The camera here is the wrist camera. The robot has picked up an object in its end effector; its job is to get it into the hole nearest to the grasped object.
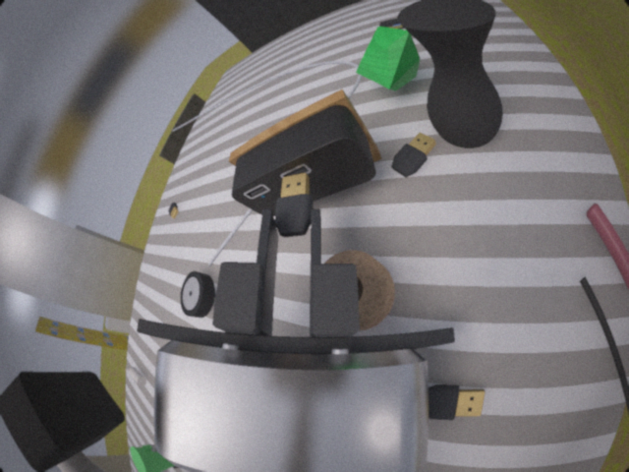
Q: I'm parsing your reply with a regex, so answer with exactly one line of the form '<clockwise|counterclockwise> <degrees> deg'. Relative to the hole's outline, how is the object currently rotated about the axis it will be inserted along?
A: clockwise 13.2 deg

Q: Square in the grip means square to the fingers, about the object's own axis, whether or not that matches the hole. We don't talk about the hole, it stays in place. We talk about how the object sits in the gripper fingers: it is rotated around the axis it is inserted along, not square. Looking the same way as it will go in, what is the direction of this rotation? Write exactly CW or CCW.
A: CCW

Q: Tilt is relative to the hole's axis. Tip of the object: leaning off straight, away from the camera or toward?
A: Toward

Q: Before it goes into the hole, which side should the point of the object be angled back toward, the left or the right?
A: It should be angled back toward the left.

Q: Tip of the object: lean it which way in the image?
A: Left

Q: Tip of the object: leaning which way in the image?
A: Right
